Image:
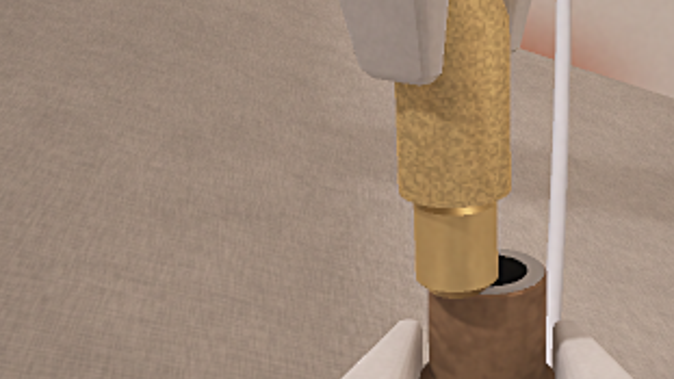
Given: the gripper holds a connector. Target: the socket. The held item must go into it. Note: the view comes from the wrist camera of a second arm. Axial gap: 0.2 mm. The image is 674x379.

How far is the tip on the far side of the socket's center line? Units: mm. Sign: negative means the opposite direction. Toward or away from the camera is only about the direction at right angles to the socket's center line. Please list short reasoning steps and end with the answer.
Tip at (457, 286), socket at (487, 270)
Gap along the axis ≈ 0.2 mm
Pushed straight in, it lands at (457, 287)
Its miss has a component of 17.6 px towards the camera
Scale that way ≈ 2.95 px/mm
Offset = 17.6 / 2.95 = 6.0 mm
=> -6.0

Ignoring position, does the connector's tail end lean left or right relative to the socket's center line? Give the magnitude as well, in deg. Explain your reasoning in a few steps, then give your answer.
Tip at (457, 286)
30 mm back along its center line: (452, 71)
If it were straight, that would be at (455, 71)
The difference has a component of 3.3 px left
At about 7.76 px/mm, that's 3.3 / 7.76 = 0.4 mm
Its tail end leans asin(0.4 / 30) = 1° that way, so its tip points right
=> Left, 1 degree

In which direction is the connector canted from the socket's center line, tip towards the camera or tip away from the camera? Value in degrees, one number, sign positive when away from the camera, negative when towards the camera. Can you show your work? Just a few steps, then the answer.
If it were straight, the connector would be seen about 66° from end-on
It's seen about 66° from end-on
Its tail end leans 66 - 66 = 0°
=> 0

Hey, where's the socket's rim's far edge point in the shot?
(486, 254)

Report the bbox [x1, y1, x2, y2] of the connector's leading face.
[428, 274, 485, 298]

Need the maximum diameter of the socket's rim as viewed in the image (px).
80 px

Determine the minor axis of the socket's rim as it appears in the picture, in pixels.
32 px

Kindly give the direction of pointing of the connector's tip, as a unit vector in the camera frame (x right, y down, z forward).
[0.01, 0.97, 0.25]

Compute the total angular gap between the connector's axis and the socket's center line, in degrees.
1 degree
